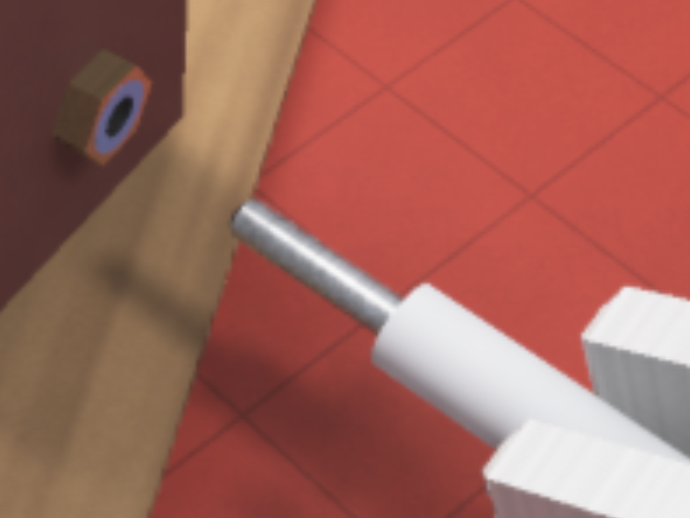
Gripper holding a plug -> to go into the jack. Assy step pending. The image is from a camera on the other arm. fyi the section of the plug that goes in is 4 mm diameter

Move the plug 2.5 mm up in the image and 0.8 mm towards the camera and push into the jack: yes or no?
No. Swing the plug's back end 5.4 degrees up in the image and 3.7 degrees away from the camera, pivoting on its tip. Then make that move, and guide it straight in.
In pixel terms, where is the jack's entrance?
(119, 116)
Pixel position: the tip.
(240, 213)
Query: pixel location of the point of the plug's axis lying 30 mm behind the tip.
(518, 404)
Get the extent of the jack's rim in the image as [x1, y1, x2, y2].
[105, 95, 132, 137]
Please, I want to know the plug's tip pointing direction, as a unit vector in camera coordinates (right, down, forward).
[-0.71, -0.55, 0.44]
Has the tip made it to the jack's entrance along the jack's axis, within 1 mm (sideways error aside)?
no
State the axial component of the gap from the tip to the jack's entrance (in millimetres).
14.5 mm
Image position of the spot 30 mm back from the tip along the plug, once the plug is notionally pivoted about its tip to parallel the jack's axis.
(541, 377)
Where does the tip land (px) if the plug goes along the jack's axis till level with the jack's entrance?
(108, 142)
